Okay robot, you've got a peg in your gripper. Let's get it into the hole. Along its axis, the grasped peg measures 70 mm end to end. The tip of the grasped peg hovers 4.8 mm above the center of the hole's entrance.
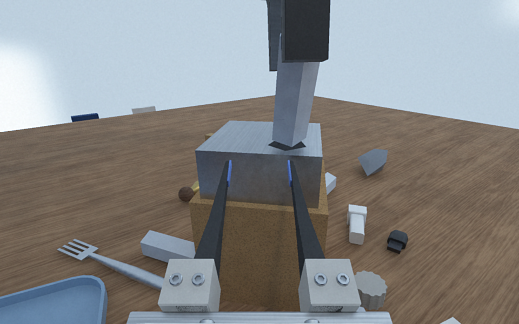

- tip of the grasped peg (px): (287, 136)
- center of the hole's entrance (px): (287, 144)
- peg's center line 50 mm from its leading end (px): (296, 67)
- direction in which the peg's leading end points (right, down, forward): [-0.03, 0.72, 0.69]
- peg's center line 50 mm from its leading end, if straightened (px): (289, 60)
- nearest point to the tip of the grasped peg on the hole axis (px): (287, 137)
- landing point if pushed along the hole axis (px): (287, 143)
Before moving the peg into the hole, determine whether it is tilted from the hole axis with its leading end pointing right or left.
left
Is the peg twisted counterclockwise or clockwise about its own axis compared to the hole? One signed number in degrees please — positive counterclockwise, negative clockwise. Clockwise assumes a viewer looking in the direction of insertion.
18
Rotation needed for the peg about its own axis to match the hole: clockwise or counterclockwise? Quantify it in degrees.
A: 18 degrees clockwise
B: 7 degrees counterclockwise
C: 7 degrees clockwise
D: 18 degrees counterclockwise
A
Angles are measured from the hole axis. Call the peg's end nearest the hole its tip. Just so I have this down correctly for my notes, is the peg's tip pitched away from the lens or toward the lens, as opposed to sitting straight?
Away
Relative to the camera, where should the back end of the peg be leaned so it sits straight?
Away from the camera
